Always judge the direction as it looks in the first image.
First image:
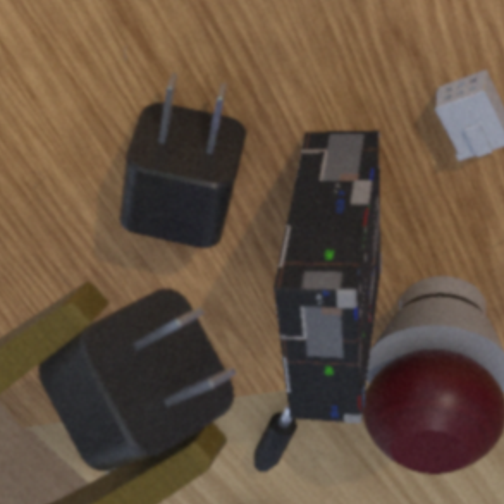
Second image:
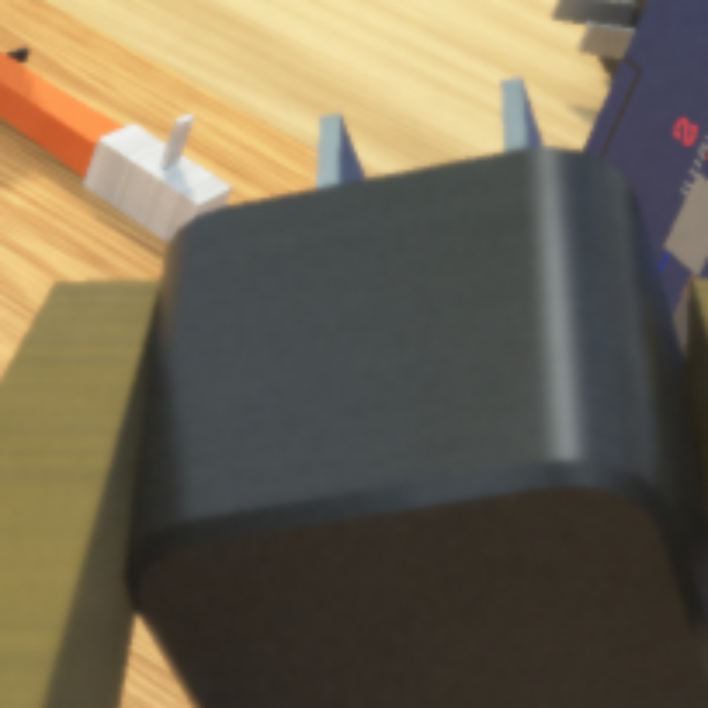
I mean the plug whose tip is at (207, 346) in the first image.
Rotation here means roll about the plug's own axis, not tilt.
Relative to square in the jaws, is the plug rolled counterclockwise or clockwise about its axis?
clockwise
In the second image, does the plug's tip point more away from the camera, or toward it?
away
